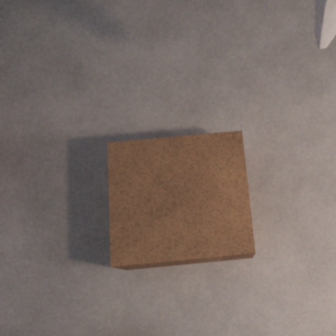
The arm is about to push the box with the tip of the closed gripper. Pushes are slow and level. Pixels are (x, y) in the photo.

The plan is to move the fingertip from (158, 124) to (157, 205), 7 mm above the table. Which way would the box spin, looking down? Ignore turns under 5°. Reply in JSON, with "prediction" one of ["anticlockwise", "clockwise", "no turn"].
{"prediction": "anticlockwise"}
